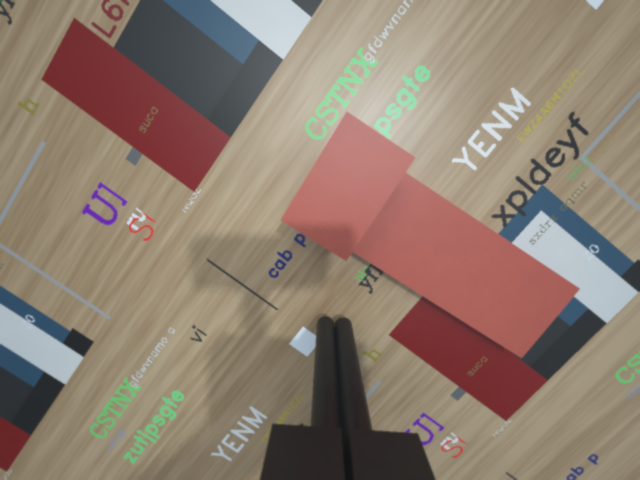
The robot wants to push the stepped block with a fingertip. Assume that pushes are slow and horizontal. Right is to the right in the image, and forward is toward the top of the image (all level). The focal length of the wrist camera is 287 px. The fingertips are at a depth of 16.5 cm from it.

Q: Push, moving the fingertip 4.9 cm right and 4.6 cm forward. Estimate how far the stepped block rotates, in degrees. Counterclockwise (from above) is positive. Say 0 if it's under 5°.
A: 26
